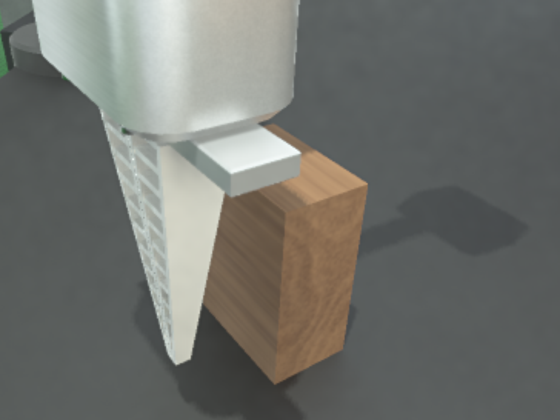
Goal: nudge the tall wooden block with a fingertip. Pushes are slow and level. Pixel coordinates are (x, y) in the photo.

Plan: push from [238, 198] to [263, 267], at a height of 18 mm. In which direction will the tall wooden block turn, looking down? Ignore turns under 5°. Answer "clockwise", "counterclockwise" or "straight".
straight
